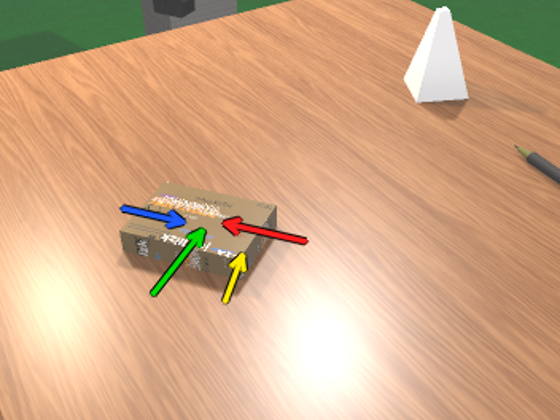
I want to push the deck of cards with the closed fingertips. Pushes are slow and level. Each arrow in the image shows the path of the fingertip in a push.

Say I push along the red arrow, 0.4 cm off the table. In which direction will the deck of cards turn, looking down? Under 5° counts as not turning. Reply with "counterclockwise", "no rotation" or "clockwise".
counterclockwise
